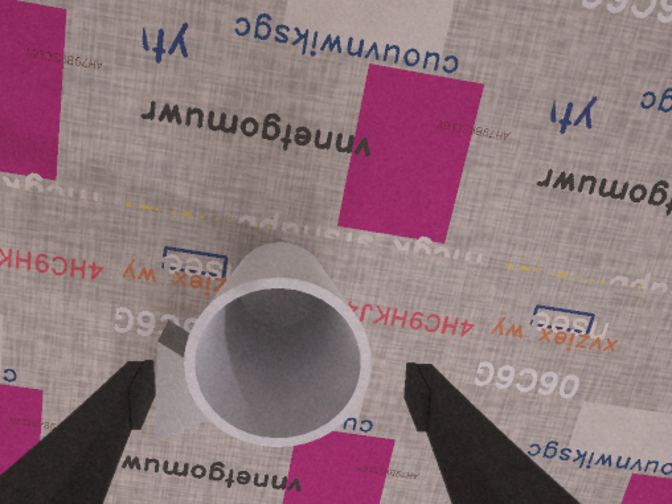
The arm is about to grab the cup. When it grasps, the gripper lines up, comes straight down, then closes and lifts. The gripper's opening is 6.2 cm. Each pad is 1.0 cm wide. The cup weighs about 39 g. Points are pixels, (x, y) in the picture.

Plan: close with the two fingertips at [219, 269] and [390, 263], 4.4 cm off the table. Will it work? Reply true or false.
false
